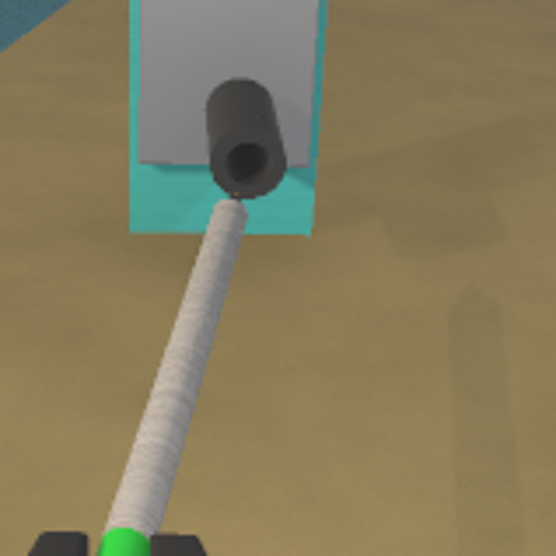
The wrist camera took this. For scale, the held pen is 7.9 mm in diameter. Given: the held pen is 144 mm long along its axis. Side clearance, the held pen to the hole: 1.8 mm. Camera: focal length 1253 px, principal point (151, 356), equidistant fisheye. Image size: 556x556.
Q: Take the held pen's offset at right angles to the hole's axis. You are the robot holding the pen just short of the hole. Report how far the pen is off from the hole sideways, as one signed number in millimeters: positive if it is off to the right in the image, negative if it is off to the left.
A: -3.8 mm
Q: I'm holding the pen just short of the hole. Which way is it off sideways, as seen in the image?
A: Left.
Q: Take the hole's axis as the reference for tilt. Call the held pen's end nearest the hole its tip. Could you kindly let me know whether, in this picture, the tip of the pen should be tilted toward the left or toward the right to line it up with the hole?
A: The tip should be tilted toward the left.
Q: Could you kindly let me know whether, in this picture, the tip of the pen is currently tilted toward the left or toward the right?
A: The tip is tilted toward the right.
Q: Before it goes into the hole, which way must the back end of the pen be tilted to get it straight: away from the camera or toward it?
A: The back end must be tilted 2° away from the camera.
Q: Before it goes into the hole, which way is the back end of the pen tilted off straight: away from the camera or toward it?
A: The back end is tilted 2° toward the camera.
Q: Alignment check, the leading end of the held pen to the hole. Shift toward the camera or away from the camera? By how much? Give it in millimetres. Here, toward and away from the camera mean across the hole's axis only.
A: away, 3.5 mm
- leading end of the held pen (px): (236, 193)
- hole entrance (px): (248, 163)
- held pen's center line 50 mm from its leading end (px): (206, 291)
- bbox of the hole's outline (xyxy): [225, 142, 270, 184]
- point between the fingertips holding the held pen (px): (119, 553)
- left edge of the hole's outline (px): (225, 166)
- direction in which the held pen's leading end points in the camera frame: [0.18, -0.50, 0.84]
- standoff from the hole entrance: 25.8 mm
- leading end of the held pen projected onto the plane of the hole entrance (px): (231, 153)
